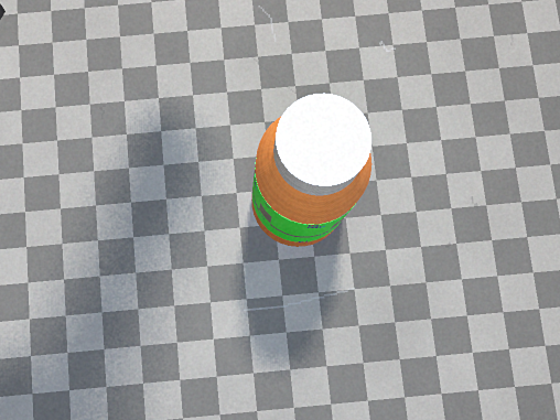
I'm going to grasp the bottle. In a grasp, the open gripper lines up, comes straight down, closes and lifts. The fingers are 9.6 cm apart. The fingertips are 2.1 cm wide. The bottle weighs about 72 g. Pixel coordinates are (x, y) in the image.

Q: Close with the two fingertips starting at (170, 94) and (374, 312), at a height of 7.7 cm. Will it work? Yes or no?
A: No
